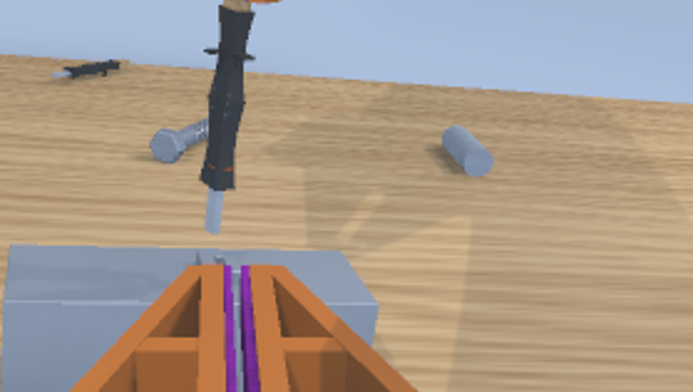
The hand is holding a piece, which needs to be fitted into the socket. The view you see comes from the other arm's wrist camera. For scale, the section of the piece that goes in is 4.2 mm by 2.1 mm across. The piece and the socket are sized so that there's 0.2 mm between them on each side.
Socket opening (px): (219, 260)
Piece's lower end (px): (211, 231)
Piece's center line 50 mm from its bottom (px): (232, 43)
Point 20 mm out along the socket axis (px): (227, 191)
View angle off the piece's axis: 66°
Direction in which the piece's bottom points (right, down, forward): [-0.10, 0.93, 0.34]
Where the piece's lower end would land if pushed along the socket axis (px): (207, 265)

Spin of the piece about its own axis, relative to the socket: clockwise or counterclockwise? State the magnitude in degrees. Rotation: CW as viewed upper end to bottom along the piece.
Hard to tell from this view: probably between 41° clockwise and 30° counterclockwise. I'd look again from closer, or from another side.

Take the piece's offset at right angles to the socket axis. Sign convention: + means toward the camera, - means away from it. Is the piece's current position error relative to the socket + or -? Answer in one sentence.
The error is +.

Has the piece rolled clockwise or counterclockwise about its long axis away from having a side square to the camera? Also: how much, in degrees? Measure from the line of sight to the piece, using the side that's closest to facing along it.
Can't tell exactly from this view: somewhere between 8° counterclockwise and 79° counterclockwise. A closer look or another angle would help.

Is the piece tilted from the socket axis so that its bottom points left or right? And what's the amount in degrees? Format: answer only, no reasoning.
0°

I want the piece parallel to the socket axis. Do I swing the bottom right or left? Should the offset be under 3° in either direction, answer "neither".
neither
